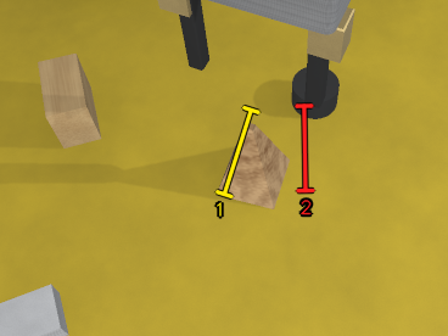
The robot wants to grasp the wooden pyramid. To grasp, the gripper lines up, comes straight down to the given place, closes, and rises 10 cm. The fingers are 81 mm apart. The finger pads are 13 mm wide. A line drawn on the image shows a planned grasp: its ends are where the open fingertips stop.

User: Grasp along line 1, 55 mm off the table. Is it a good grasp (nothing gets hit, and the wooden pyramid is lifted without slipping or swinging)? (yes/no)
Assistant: yes
